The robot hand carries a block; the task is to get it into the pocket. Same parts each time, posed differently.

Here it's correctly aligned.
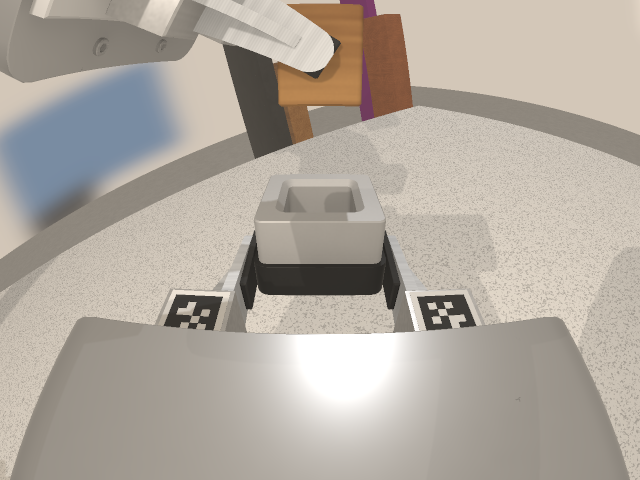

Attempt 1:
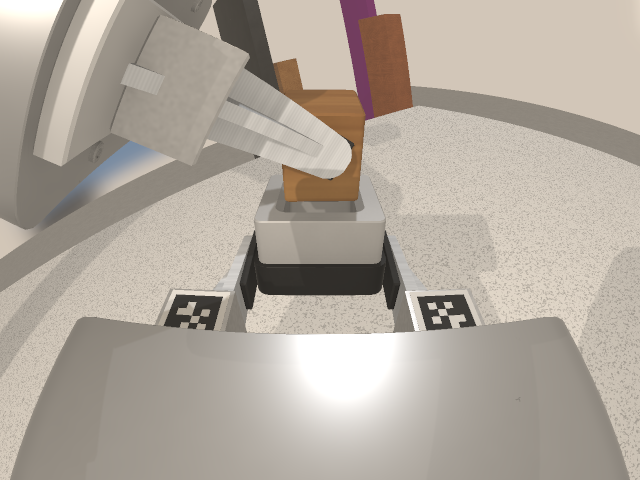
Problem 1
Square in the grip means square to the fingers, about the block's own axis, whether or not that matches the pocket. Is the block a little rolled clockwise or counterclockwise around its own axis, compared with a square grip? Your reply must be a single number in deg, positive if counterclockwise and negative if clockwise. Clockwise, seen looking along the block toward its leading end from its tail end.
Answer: -13
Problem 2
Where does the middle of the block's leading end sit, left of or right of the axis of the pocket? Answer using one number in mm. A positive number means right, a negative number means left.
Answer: 0.2
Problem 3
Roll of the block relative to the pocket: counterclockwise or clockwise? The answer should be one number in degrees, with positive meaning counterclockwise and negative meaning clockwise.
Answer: 1
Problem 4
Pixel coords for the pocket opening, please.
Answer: (319, 193)
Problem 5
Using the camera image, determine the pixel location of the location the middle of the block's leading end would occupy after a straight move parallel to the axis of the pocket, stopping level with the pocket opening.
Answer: (320, 193)
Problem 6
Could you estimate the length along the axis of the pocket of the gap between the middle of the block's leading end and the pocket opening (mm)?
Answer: 3.8 mm

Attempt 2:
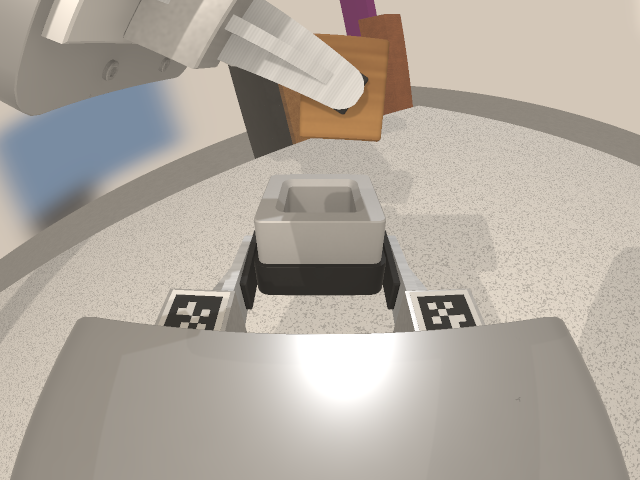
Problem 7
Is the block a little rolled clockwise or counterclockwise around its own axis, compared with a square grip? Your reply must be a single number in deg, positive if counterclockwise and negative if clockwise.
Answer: -3
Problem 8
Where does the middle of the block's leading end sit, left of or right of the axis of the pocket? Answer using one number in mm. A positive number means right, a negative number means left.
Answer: 4.8
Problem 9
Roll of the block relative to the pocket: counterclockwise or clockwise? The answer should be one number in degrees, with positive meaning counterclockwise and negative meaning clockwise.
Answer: 2
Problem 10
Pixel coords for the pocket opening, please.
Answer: (319, 193)
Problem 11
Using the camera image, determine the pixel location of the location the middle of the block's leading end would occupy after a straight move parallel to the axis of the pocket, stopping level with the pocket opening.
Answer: (335, 196)
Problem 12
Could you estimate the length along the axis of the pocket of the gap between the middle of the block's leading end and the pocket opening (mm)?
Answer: 19.5 mm
